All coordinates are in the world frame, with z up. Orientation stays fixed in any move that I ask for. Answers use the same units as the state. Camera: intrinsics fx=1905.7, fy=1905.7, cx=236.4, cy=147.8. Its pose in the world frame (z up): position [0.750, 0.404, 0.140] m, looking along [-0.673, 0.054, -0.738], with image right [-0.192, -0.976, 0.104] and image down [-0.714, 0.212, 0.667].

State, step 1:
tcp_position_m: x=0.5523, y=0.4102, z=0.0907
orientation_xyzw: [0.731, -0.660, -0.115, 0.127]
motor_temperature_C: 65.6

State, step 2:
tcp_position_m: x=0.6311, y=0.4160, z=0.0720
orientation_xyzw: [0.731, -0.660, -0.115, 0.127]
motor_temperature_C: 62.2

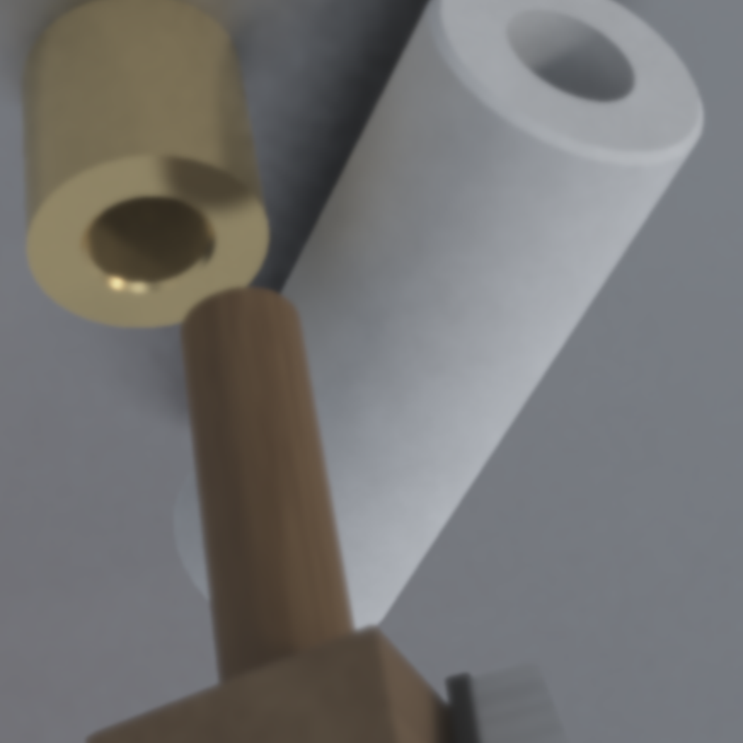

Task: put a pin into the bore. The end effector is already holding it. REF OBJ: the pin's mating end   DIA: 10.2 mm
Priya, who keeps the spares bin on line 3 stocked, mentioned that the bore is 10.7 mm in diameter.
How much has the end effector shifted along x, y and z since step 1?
x=0.0788, y=0.0058, z=-0.0187
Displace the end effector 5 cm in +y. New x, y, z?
x=0.6311, y=0.4660, z=0.0720
